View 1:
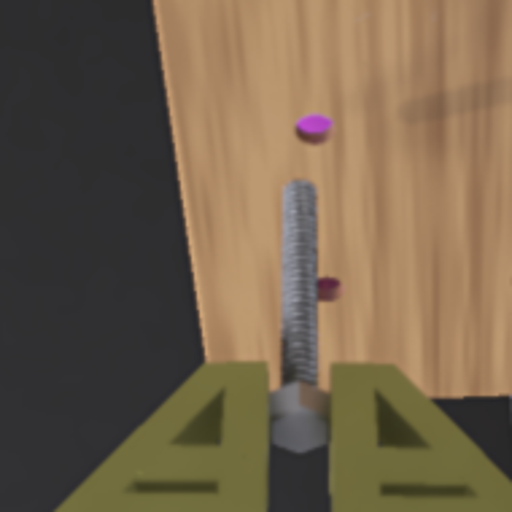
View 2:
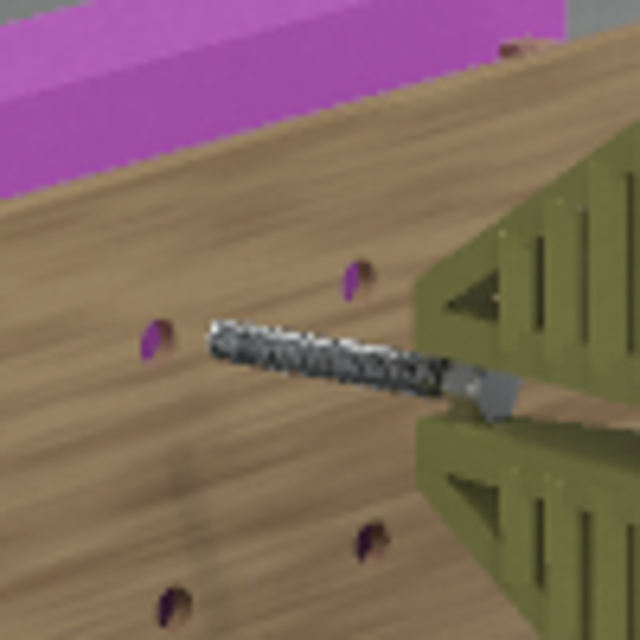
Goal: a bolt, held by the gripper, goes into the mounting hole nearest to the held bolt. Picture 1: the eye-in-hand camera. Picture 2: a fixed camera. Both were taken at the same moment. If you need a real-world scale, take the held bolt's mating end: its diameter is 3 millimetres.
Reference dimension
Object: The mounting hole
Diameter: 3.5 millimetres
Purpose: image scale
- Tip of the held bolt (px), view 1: (300, 190)
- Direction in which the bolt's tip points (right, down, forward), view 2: [-0.69, -0.25, 0.68]
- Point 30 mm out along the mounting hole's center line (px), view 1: (321, 386)
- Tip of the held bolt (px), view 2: (219, 340)
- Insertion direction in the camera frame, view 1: [0.04, -0.68, 0.73]
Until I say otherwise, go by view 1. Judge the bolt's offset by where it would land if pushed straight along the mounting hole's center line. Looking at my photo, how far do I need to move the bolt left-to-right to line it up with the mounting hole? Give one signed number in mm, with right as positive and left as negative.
+1 mm
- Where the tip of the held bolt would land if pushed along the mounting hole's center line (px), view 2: (149, 326)
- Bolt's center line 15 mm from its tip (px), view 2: (372, 366)
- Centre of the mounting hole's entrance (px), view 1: (314, 129)
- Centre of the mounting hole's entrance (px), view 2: (158, 343)
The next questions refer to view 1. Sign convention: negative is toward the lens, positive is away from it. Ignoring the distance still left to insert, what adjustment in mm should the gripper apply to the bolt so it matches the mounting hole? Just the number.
-1
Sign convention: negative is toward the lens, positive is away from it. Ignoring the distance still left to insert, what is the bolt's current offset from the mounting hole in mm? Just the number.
1
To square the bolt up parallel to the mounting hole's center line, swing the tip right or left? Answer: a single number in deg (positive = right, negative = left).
-1
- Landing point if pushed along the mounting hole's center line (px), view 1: (299, 136)
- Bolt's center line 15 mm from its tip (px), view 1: (299, 316)
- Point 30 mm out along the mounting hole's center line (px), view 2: (461, 403)
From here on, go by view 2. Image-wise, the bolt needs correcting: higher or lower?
Lower
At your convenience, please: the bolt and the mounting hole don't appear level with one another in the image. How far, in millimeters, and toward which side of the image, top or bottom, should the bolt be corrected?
Toward the bottom, 1 mm
